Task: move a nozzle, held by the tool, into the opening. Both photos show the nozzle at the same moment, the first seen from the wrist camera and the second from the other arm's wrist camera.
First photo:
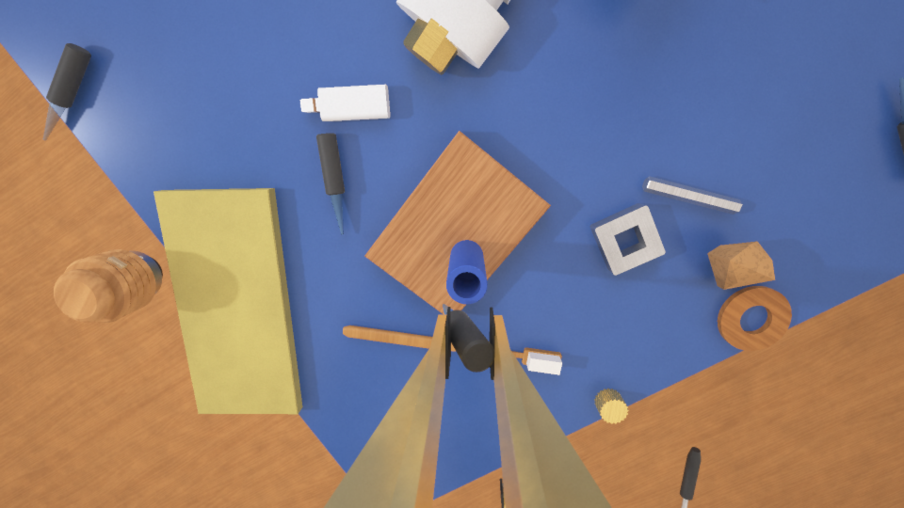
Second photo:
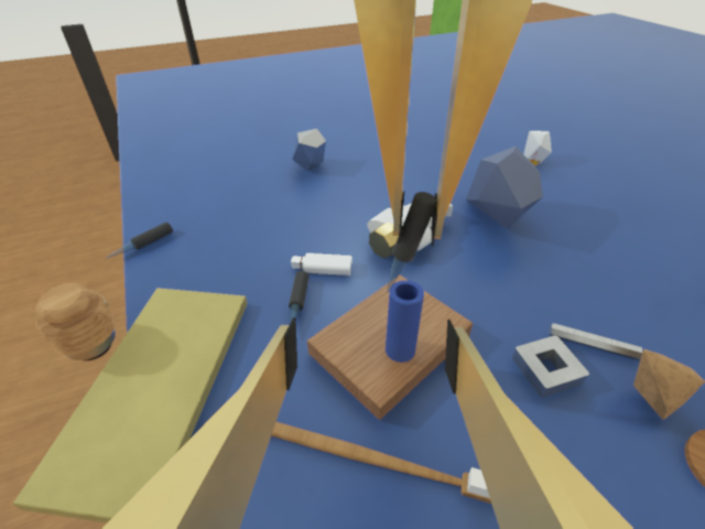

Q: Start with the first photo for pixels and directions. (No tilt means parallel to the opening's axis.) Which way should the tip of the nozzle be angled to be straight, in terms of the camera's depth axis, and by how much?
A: Toward the camera, 6°

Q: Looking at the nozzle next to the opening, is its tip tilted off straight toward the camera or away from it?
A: Its tip is tilted off away from the camera.

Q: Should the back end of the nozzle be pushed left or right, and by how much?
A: Left, 14°

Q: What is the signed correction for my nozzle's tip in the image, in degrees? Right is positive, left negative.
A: 14°

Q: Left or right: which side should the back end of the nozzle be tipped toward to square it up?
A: Left

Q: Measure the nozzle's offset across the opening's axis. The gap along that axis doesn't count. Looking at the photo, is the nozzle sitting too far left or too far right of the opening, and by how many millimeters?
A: Too far left, 10.3 mm

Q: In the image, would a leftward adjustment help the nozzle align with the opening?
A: No

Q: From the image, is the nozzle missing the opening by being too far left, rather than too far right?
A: Yes

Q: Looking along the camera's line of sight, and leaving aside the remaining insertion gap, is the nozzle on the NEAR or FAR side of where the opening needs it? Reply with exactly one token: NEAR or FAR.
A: FAR

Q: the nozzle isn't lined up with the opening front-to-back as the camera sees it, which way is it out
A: back, away from the camera
